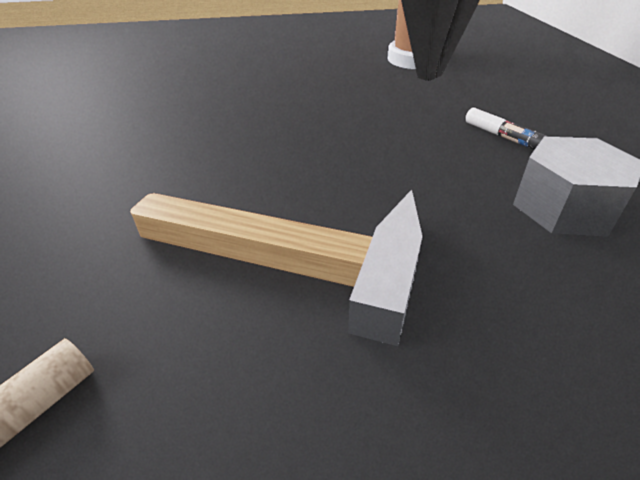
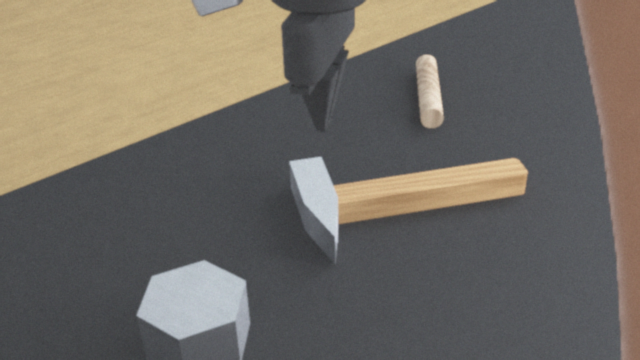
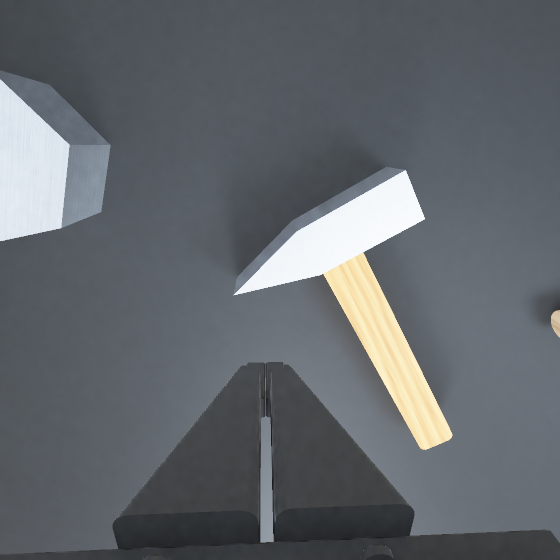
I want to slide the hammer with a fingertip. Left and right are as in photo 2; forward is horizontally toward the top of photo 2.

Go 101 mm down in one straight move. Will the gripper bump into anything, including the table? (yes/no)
yes
